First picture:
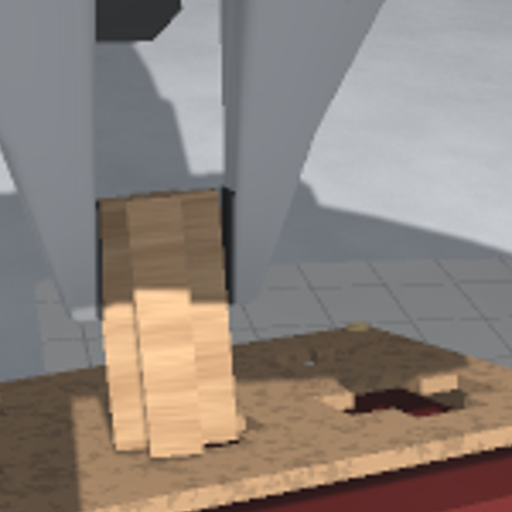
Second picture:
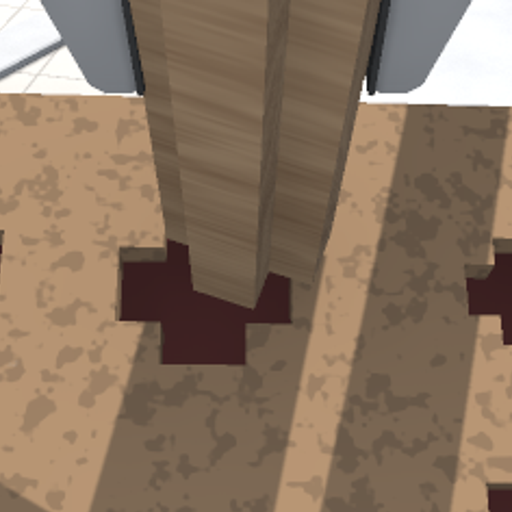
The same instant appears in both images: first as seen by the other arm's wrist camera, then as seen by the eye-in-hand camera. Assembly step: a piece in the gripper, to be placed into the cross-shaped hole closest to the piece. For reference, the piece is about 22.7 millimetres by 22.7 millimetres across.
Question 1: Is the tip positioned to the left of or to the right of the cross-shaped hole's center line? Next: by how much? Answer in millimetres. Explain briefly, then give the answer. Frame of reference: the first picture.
Tip at (176, 438), cross-shaped hole at (196, 431)
Gap along the axis ≈ 1.4 mm
Pushed straight in, it lands at (177, 445)
Its miss has a component of 20.0 px to the left
Scale that way ≈ 5.17 px/mm
Offset = 20.0 / 5.17 = 3.9 mm
Answer: left, 3.9 mm

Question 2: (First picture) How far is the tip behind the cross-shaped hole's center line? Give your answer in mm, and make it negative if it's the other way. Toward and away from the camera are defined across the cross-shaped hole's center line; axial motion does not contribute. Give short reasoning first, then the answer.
The first picture: tip at (176, 438), cross-shaped hole at (196, 431)
The second picture: tip at (249, 235), cross-shaped hole at (204, 284)
Let g be the gap along the axis, d the offset away from the first picture's camera, and s the offset to the right in the first picture
s ≈ -3.9 mm
In the first picture it looks -1.1 mm out along the axis: 0.96 g + 0.27 d = -1.1
In the second picture it looks 6.4 mm out along the axis: 0.56 g - 0.76 d + 0.33 s = 6.4
Solving: g = 1.4 mm, d = -9.1 mm
Answer: -9.1

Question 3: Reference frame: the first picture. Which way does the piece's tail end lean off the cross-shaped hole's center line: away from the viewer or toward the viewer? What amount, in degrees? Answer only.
0°

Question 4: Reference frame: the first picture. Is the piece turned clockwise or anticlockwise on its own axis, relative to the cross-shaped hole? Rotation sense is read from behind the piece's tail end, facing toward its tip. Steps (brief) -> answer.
Across its tip, its midline runs from (117, 444) to (236, 433)
Matched to the cross-shaped hole, that would run from (119, 449) to (232, 428)
So it's rolled about 19° clockwise
Answer: clockwise

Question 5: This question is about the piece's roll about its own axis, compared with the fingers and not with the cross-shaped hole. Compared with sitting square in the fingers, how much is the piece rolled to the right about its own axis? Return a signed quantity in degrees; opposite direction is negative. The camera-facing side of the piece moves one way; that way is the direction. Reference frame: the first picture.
-19

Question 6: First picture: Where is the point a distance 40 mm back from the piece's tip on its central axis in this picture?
(157, 227)

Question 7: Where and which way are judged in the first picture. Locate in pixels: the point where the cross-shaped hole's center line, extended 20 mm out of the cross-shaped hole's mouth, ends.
(187, 331)

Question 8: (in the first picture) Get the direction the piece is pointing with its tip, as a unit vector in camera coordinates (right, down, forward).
[0.08, 0.95, 0.31]

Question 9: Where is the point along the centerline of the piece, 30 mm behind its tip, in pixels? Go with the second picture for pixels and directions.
(254, 37)

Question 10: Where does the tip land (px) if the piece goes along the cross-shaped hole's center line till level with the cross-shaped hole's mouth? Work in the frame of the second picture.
(249, 242)

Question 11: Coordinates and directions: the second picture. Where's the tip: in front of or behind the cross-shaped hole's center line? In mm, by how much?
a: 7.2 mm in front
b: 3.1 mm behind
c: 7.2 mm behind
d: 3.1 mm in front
c
